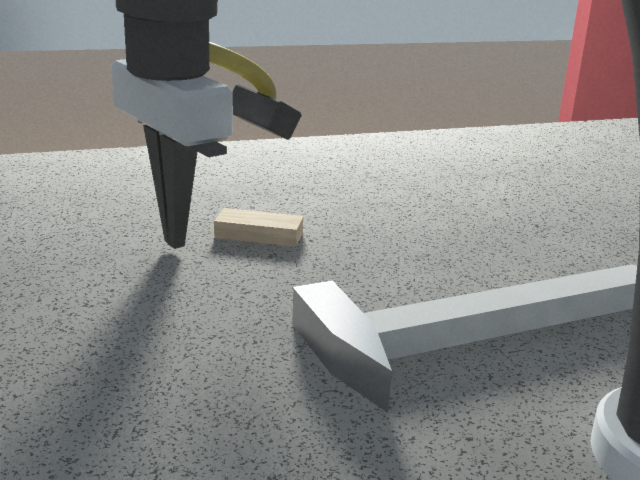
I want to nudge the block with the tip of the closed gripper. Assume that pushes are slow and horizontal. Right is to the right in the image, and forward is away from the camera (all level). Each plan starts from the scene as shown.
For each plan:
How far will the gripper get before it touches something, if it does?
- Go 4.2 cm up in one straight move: All the way
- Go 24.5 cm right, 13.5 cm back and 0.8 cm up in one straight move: About 20.5 cm
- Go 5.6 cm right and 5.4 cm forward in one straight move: About 3.4 cm
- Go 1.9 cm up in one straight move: All the way
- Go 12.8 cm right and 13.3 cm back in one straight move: About 13.3 cm
